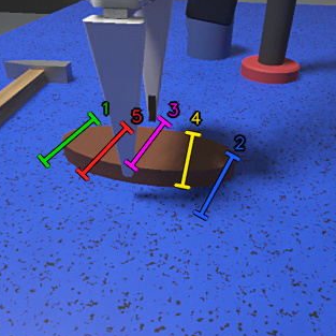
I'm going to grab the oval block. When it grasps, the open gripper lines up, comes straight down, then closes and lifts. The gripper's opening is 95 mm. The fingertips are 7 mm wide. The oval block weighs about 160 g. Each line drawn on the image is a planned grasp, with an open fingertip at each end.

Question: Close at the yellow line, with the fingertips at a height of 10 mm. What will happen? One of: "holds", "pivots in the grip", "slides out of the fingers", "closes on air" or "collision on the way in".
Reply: holds
